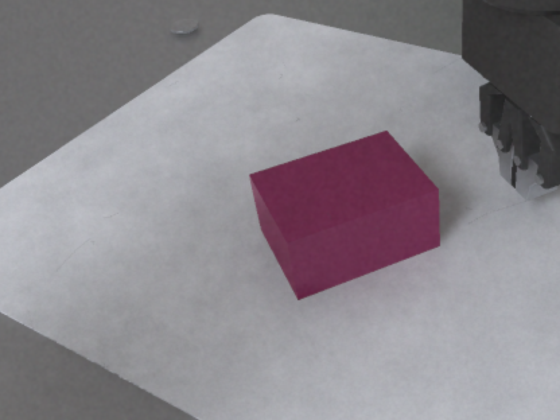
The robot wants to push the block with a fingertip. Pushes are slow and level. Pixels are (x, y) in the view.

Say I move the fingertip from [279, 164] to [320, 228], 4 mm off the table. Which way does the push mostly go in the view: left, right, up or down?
down

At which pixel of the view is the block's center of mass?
[345, 210]

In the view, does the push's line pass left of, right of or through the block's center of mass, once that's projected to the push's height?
Left of it

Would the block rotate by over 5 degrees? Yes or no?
Yes
